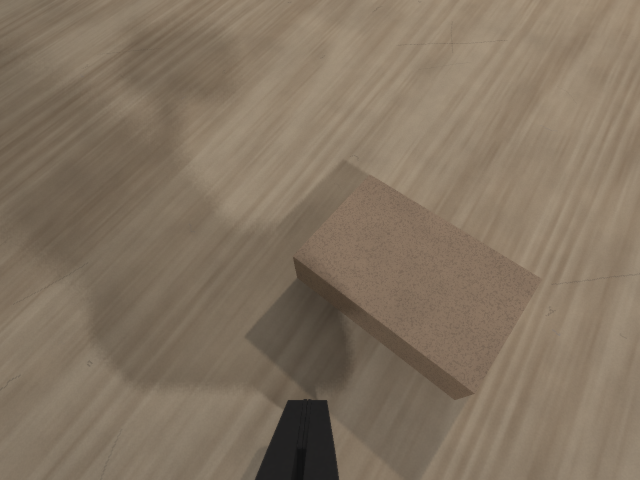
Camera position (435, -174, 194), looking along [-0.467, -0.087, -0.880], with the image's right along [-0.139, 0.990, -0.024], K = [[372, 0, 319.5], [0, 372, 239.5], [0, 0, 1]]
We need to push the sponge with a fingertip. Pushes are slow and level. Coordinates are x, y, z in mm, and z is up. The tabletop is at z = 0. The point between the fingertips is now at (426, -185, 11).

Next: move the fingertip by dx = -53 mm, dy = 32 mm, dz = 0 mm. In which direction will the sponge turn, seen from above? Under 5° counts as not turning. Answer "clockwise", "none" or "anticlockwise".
none
